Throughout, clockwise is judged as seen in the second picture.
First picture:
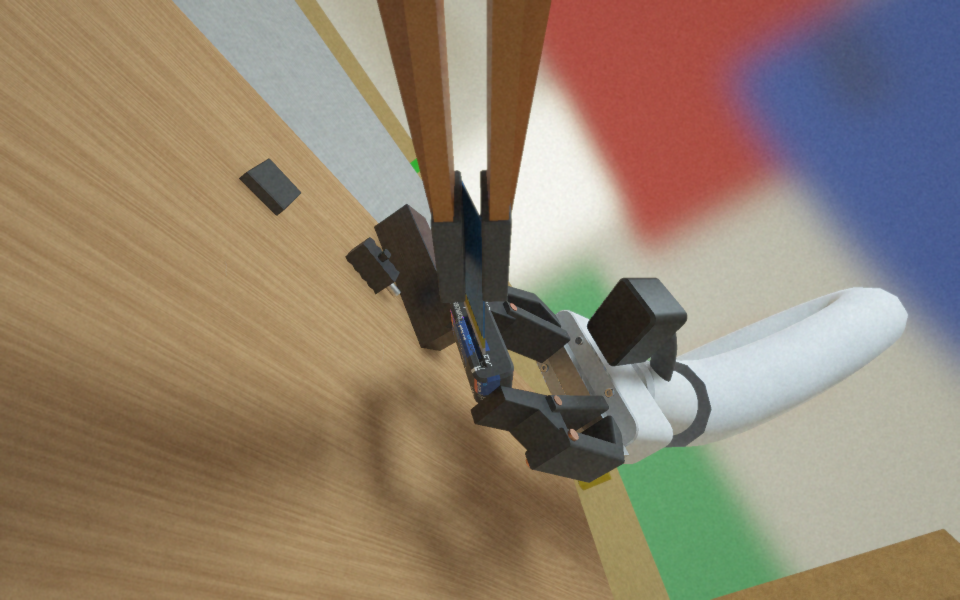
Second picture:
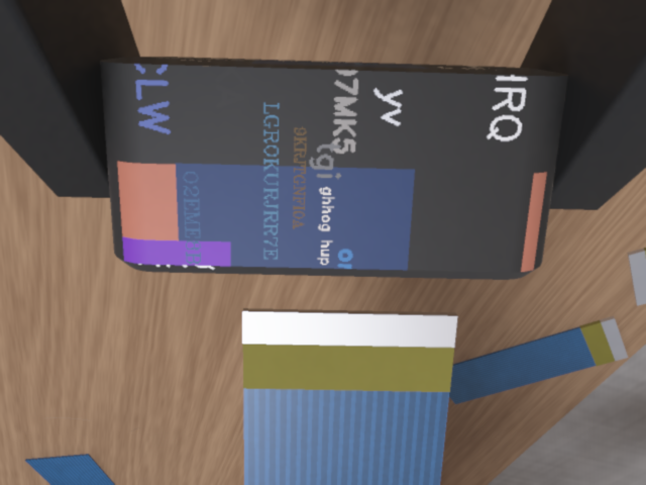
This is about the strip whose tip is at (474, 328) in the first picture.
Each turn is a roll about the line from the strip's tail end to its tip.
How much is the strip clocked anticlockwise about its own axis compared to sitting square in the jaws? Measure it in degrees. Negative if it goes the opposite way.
-16
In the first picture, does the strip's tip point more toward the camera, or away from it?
Away
